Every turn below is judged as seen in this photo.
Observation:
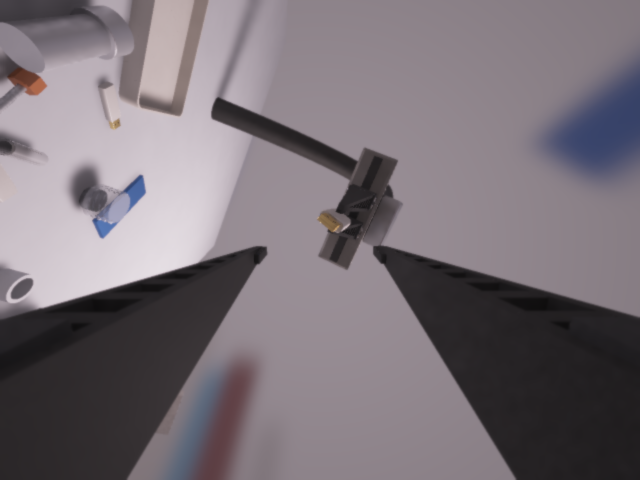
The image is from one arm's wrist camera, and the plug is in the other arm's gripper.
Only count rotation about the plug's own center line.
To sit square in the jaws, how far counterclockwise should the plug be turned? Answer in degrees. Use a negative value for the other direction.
15
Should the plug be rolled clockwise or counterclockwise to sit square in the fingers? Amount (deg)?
counterclockwise, 15°
